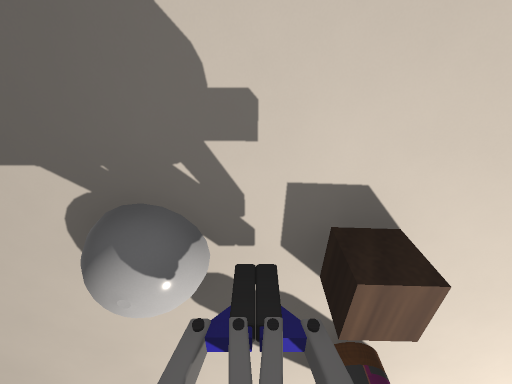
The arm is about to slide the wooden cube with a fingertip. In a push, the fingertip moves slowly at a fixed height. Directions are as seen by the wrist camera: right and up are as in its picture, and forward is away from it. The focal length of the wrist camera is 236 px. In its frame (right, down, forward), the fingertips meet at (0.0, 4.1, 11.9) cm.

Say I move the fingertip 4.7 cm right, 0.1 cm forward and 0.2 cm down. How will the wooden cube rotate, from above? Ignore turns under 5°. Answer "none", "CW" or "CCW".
none

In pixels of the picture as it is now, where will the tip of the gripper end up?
(347, 275)

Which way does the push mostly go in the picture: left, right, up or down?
right

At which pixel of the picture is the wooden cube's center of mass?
(371, 280)
